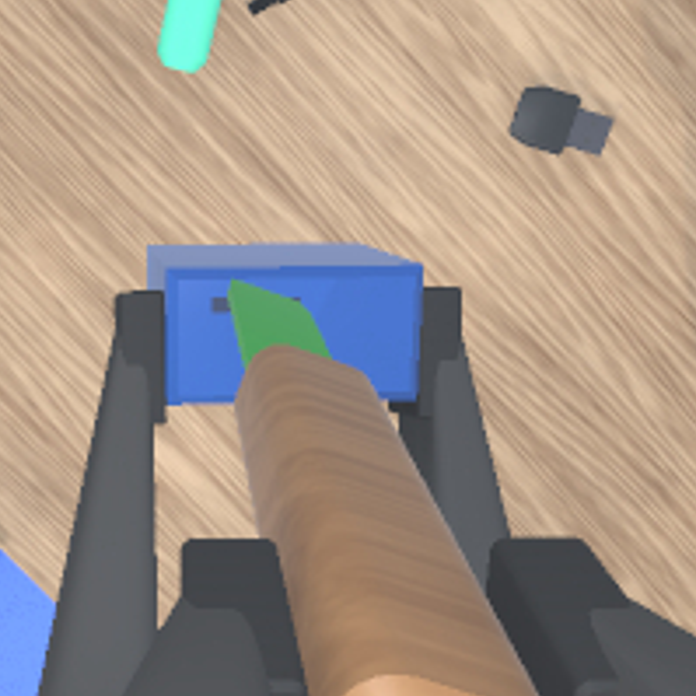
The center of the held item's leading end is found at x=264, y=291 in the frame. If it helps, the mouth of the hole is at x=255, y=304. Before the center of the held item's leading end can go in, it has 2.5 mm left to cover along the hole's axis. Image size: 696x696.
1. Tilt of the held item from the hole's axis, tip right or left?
right
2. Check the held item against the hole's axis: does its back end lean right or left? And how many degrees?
4° left
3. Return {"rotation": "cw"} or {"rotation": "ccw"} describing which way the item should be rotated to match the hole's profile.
{"rotation": "ccw"}
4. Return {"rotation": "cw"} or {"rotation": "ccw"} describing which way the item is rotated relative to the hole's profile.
{"rotation": "cw"}
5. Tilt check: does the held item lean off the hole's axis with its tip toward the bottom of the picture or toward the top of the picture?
up
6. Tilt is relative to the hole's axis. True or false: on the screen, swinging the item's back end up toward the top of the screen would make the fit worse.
False
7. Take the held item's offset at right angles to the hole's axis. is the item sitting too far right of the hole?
yes
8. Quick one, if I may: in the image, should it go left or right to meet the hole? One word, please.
left
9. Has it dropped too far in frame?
No
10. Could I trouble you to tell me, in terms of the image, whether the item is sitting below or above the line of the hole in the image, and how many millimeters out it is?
Above, 2.2 mm
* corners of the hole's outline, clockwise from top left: x=211, y=298, x=300, y=296, x=299, y=310, x=211, y=312
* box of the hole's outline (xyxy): [211, 296, 300, 312]
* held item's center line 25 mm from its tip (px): x=280, y=336
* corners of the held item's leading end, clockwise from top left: x=232, y=278, x=298, y=301, x=296, y=305, x=230, y=282
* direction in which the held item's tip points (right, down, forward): [0.00, -0.39, 0.92]
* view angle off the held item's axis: 14°
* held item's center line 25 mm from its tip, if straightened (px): x=295, y=314
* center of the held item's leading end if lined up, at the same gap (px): x=258, y=306
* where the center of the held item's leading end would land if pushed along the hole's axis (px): x=262, y=289
